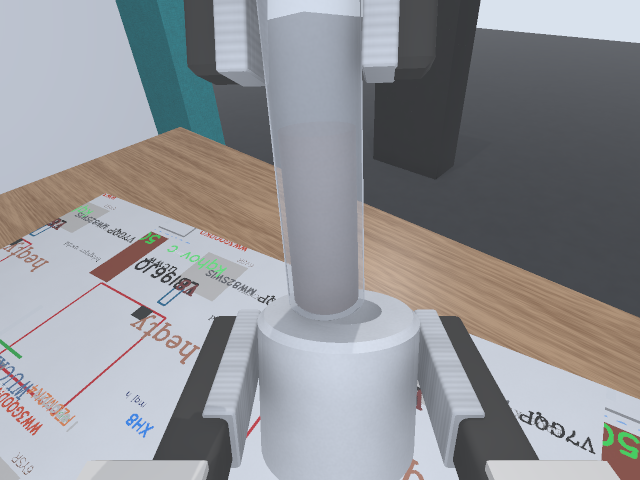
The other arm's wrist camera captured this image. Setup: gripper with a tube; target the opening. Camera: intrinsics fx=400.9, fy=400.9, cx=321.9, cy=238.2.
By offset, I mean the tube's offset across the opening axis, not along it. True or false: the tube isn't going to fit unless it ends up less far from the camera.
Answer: False
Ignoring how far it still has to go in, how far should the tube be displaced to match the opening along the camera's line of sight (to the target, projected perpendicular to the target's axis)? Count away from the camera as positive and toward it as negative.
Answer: +1.6 mm
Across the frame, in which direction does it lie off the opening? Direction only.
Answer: left
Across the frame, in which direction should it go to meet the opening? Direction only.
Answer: right
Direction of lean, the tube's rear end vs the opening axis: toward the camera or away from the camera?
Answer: toward
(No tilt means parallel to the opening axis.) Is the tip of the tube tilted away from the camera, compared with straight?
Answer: Yes
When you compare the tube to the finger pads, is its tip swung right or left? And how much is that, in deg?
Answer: right, 1 degree
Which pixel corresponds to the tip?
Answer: [326, 299]
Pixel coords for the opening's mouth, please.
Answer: [343, 309]
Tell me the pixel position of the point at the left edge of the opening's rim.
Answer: [305, 308]
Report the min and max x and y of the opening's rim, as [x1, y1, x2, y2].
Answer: [305, 296, 381, 324]
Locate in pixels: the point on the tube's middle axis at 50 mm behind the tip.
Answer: [317, 136]
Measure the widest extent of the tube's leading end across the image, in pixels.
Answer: 68 px
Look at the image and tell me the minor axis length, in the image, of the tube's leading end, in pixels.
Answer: 39 px
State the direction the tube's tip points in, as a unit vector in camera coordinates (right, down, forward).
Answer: [0.05, 0.90, 0.44]
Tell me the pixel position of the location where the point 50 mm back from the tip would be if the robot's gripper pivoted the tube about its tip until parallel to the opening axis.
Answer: [327, 132]
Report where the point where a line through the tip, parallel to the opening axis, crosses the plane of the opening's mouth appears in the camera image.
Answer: [326, 311]
